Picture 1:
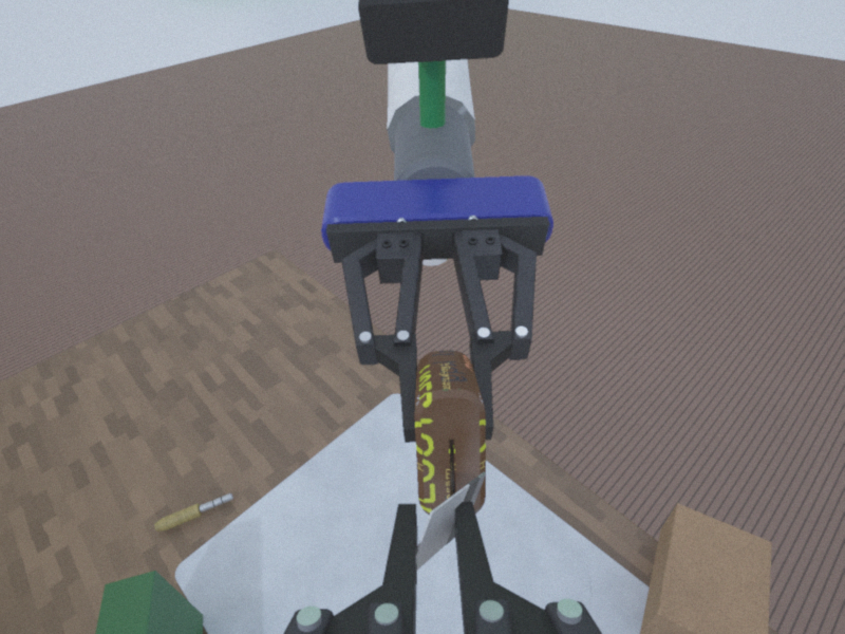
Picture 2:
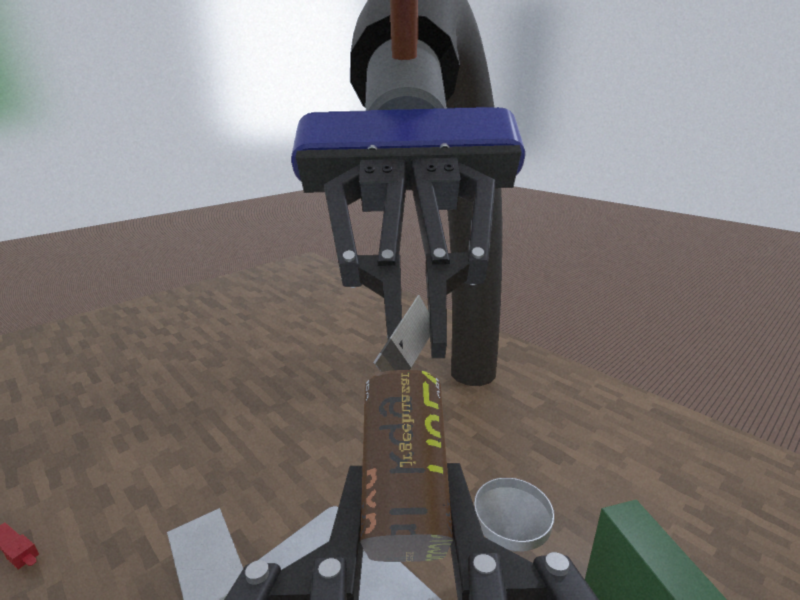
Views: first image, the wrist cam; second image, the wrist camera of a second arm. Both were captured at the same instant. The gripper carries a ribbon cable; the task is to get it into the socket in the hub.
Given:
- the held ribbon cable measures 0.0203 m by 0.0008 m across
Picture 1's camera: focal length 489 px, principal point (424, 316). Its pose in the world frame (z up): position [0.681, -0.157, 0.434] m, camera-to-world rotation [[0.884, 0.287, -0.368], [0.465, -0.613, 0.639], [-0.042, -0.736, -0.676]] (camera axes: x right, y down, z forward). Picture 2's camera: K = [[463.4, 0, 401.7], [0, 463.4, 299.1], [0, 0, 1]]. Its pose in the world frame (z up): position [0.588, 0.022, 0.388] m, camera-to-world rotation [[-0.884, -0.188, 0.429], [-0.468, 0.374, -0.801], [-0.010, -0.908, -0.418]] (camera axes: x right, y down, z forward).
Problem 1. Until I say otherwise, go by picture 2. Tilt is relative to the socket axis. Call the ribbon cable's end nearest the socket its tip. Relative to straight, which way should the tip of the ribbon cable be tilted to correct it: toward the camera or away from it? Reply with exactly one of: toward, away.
toward
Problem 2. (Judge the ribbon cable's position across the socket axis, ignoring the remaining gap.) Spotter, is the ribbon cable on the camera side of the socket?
No
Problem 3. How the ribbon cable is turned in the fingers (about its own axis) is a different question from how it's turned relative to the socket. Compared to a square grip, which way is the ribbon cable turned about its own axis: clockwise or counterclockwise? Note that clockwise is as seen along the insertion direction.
Clockwise
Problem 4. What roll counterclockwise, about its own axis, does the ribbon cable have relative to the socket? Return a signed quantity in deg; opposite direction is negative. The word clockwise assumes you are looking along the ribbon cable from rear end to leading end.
-20
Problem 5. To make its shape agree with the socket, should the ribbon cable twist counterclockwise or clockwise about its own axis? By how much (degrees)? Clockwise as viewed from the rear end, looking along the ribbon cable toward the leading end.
Counterclockwise, 20 degrees
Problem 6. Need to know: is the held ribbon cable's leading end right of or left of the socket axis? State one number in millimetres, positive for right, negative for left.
-5
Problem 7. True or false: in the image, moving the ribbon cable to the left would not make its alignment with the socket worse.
False
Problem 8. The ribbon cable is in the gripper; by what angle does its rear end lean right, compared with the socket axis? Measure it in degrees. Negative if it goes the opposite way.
32
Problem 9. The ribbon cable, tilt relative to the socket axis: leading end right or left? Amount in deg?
Left, 32 degrees
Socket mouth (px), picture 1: (452, 470)
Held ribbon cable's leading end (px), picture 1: (473, 501)
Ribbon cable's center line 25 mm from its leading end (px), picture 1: (427, 539)
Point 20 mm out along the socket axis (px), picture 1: (456, 509)
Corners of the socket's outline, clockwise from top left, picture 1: (449, 440), (454, 439), (455, 499), (451, 499)
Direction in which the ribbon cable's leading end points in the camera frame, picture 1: [0.54, -0.06, 0.84]
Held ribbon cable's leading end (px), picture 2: (385, 377)
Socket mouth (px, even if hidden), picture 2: (402, 405)
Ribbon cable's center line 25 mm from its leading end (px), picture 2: (422, 319)
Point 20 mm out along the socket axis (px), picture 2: (401, 351)
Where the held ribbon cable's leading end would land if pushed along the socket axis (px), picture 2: (385, 409)
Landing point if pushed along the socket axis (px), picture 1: (469, 479)
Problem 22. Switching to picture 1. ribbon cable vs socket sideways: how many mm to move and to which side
5 mm, left
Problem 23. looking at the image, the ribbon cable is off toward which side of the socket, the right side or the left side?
the right side
